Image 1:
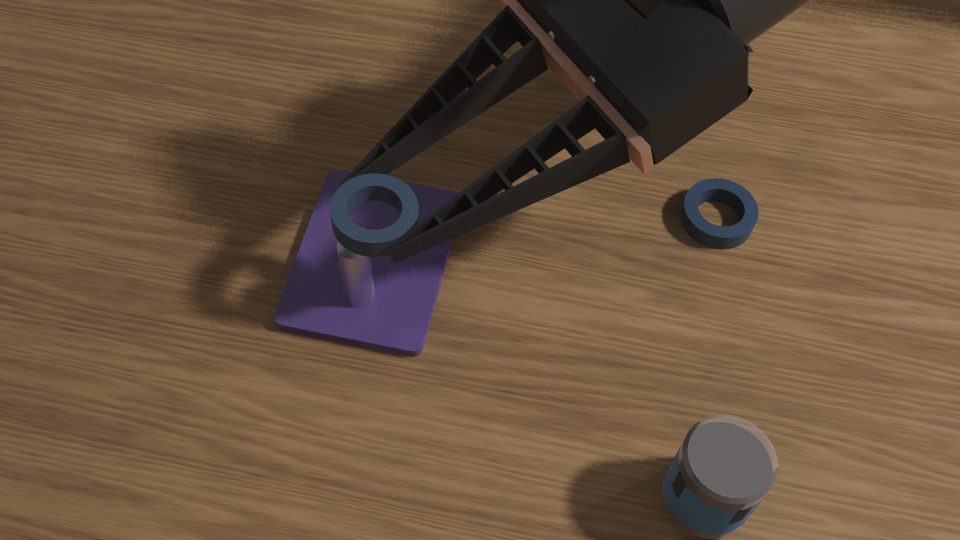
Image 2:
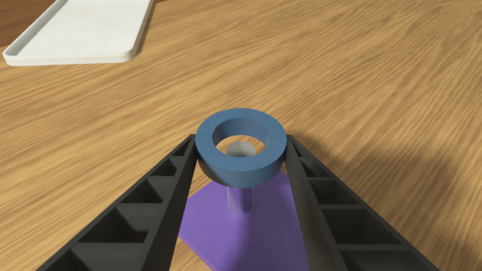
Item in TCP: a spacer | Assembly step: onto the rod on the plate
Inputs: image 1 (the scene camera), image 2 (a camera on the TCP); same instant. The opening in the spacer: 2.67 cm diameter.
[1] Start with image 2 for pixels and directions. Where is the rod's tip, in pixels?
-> (240, 151)

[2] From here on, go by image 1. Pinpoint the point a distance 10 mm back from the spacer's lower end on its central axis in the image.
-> (374, 209)

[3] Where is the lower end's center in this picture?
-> (375, 222)

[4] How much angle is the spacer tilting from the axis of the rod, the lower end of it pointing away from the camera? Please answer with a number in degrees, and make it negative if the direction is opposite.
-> -1

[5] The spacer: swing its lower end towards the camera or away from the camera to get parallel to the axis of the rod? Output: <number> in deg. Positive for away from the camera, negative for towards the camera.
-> 1

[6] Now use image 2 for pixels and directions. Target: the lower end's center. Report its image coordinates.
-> (240, 153)

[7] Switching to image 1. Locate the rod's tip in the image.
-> (353, 245)

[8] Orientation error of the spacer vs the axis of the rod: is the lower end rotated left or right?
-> left

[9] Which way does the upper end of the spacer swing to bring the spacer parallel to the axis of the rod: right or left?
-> left

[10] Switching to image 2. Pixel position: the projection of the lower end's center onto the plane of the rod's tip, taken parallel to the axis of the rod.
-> (240, 168)

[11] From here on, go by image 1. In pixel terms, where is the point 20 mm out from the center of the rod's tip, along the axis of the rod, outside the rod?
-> (349, 222)

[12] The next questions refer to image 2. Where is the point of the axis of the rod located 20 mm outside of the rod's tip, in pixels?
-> (241, 122)

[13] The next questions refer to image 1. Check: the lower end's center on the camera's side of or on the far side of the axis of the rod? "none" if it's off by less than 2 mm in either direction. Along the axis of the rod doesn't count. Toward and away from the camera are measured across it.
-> far side

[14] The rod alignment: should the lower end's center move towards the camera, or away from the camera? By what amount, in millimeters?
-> towards, 5.1 mm

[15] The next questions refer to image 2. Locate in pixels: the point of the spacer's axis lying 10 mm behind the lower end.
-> (241, 138)

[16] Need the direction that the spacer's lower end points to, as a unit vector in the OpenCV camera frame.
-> [-0.01, 0.73, 0.68]

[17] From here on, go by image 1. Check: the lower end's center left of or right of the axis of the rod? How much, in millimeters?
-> right, 12.0 mm

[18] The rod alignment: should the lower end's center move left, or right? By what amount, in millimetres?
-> left, 12.0 mm

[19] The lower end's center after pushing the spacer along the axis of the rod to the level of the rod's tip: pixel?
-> (376, 234)
